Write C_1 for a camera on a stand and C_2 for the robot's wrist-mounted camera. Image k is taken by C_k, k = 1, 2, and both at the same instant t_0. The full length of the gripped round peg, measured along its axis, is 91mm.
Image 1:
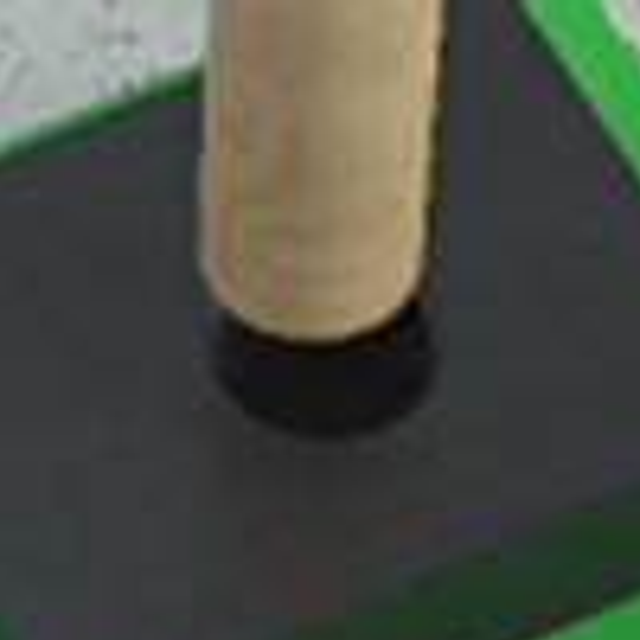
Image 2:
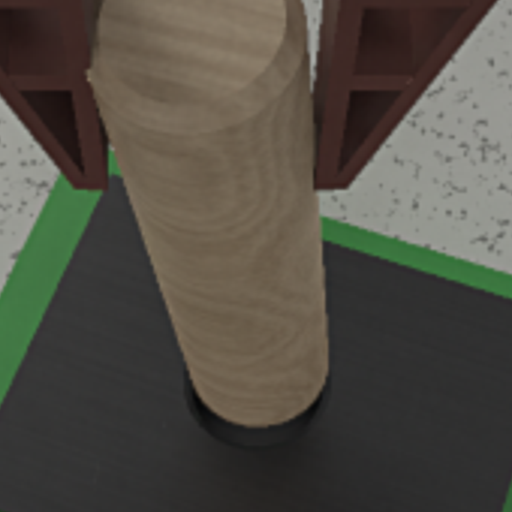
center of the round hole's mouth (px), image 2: [257, 381]
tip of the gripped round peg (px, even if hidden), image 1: [309, 266]
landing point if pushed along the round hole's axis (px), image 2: [260, 392]
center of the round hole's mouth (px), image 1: [324, 340]
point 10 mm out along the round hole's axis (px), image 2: [256, 356]

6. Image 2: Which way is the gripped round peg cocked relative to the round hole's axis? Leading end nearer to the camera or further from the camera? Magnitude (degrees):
3° further

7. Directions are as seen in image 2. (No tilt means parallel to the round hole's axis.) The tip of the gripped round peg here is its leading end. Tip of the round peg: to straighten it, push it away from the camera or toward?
Toward
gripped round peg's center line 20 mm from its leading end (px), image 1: [316, 127]
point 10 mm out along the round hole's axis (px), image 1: [327, 281]
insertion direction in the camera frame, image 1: [-0.01, 0.38, 0.92]
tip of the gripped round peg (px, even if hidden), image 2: [260, 365]
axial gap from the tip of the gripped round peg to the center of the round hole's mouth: 11 mm
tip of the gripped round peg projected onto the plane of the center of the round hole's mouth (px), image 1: [306, 331]
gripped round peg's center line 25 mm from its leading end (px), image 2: [247, 302]
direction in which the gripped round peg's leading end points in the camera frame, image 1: [-0.01, 0.46, 0.89]

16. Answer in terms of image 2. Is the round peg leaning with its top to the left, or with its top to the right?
Top to the left

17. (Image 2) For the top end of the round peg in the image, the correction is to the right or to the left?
right

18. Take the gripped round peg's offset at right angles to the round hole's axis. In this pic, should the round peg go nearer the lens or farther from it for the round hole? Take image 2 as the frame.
Farther
